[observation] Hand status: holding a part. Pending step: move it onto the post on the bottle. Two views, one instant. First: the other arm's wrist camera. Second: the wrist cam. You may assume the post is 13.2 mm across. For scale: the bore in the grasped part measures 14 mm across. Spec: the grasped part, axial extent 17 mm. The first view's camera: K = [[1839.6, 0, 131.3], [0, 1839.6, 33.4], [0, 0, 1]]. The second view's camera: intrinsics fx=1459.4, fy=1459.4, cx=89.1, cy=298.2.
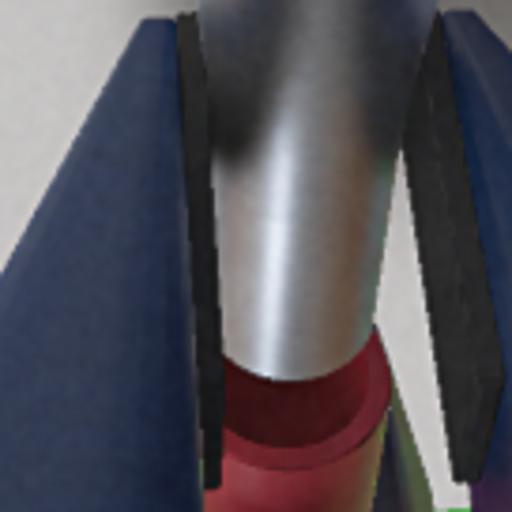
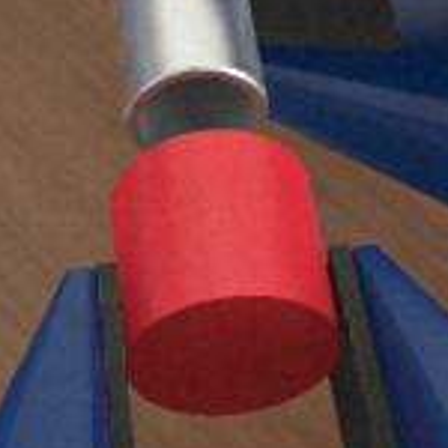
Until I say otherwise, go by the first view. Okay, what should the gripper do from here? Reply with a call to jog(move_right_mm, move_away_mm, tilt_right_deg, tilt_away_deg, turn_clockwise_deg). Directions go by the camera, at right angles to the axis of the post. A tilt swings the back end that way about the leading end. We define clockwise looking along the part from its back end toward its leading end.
jog(0.0, 0.0, 0, 0, 0)
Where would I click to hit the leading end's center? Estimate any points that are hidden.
[282, 371]
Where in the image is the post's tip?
[288, 307]
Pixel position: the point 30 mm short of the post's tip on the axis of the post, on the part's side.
[272, 496]
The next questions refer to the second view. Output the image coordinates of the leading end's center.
[208, 195]
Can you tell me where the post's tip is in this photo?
[196, 118]
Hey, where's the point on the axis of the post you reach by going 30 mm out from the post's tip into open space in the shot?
[237, 394]
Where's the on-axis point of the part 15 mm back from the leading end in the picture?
[228, 335]
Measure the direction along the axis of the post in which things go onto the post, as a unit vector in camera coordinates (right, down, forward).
[-0.07, -0.81, 0.59]
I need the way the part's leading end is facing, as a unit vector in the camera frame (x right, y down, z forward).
[-0.07, -0.81, 0.59]
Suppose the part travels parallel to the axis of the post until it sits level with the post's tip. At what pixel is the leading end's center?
[196, 118]
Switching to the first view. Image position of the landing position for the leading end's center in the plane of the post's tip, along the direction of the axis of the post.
[288, 307]
